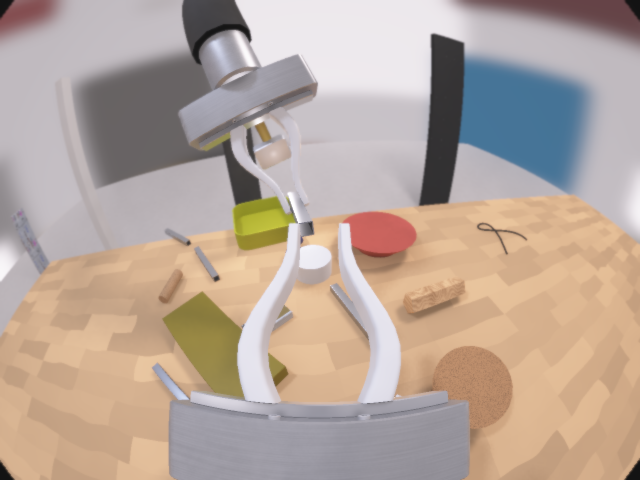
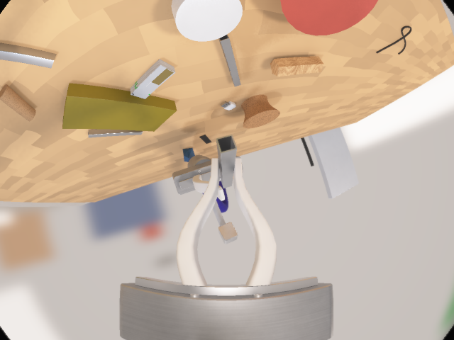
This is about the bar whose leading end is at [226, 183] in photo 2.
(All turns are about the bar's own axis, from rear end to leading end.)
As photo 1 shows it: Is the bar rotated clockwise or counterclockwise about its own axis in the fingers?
clockwise
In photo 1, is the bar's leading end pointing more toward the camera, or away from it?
toward
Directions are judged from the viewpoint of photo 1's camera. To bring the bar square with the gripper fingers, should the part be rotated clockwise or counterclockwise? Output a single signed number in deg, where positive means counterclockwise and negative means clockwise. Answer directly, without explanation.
16.5
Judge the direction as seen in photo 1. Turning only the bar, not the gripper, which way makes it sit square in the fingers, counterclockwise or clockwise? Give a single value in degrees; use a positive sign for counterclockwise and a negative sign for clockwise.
16.5
